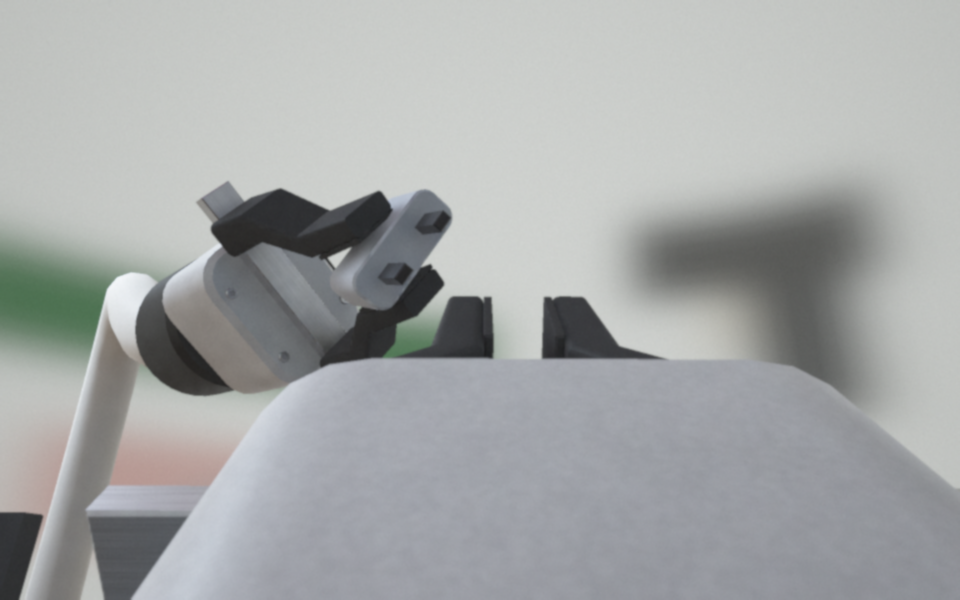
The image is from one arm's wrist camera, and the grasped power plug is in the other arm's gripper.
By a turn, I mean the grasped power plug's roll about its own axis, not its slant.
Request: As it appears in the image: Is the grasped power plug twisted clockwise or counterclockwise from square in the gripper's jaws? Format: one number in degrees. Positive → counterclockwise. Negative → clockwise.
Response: 15.0

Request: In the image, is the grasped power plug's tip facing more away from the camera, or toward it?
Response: Toward
